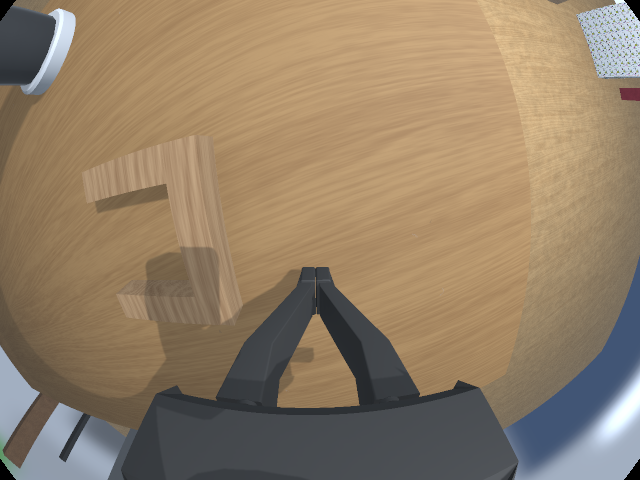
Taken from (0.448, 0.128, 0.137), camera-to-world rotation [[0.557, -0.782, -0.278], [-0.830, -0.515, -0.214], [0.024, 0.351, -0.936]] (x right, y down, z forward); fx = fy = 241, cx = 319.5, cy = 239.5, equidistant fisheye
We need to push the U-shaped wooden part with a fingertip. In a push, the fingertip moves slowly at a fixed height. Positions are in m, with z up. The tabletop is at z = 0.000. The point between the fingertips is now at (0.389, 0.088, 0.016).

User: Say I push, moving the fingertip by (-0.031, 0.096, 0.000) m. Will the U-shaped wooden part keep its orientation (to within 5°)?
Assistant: Yes.

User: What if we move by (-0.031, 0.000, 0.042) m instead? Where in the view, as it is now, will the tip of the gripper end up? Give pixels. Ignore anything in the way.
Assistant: (282, 369)

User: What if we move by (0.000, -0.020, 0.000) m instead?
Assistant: (343, 299)

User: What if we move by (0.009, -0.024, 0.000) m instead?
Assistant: (357, 291)

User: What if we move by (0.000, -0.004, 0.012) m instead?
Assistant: (322, 298)
